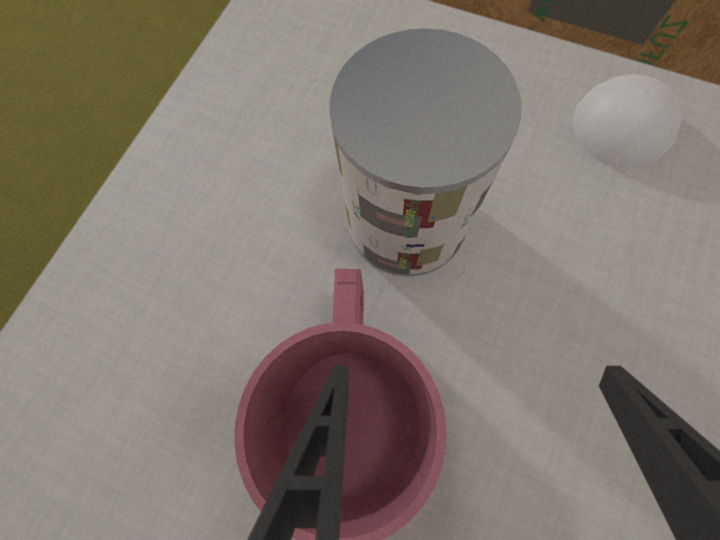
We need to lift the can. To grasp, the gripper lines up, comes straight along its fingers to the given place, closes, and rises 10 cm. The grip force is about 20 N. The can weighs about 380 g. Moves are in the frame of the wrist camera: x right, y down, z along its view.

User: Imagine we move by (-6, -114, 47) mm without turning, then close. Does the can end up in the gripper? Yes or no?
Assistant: No

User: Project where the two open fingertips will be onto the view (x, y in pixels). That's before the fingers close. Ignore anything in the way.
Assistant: (336, 38) and (512, 32)
